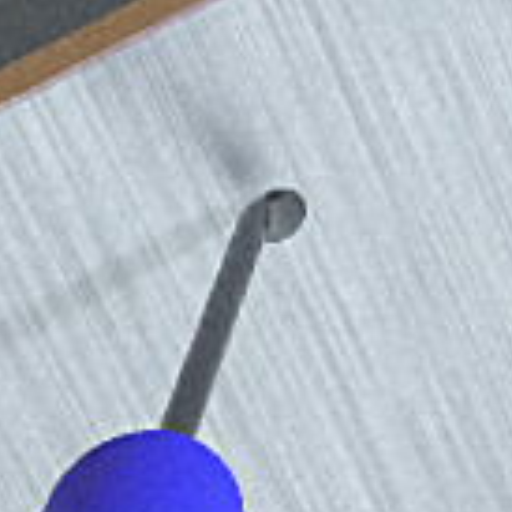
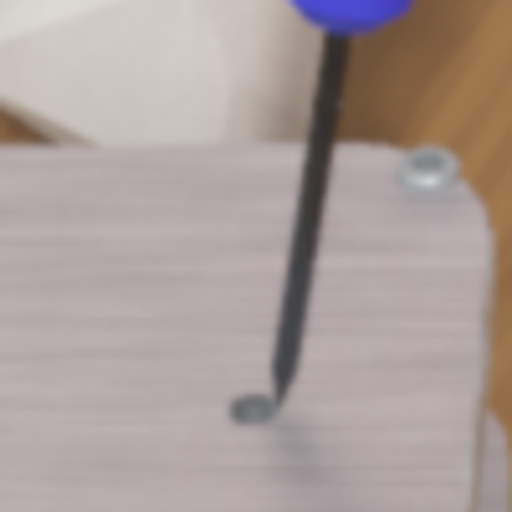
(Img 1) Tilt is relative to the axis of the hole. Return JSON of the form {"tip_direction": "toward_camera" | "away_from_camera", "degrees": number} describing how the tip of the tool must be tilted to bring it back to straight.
{"tip_direction": "toward_camera", "degrees": 9}
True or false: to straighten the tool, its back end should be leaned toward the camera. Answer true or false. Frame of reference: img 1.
false
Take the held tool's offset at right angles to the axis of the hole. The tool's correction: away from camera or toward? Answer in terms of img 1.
Away from the camera.
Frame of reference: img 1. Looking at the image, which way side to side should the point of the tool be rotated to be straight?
Left
